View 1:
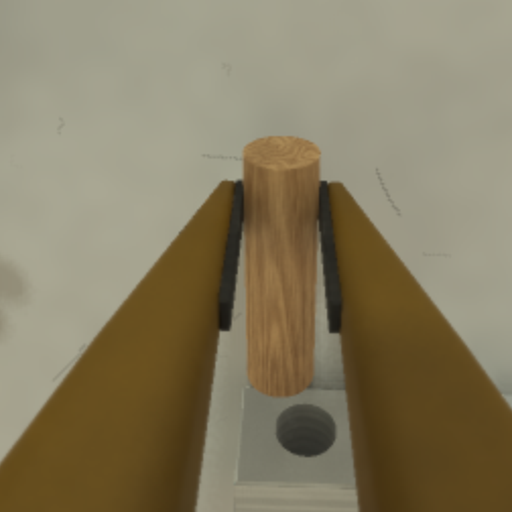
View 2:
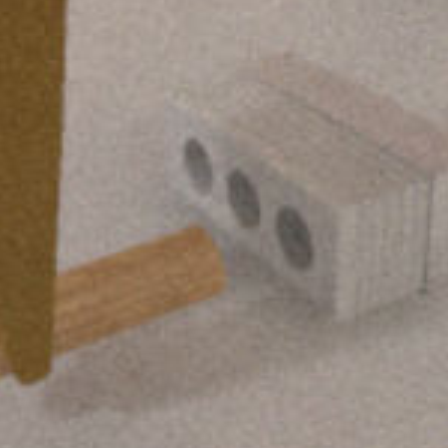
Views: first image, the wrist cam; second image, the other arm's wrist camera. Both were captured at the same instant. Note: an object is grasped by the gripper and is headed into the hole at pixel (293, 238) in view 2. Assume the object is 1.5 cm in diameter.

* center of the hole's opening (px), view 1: [305, 429]
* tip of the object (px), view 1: [280, 370]
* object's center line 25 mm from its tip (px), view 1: [280, 278]
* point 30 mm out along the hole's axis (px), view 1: [309, 333]
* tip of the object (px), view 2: [206, 259]
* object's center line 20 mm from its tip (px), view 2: [118, 292]
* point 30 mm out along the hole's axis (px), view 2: [175, 280]
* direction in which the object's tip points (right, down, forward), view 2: [0.86, -0.35, 0.37]
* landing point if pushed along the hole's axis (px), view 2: [310, 223]
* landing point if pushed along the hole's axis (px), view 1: [279, 453]

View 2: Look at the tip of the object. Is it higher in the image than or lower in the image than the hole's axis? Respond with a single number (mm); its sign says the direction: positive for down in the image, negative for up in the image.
-2.0

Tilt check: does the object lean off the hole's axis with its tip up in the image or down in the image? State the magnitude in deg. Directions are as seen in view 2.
0°

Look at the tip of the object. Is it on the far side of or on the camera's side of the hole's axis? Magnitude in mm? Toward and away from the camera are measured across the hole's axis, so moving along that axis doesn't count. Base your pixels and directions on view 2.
9.5 mm to the camera's side

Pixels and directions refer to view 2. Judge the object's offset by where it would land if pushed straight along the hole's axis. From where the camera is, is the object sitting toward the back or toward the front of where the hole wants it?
front
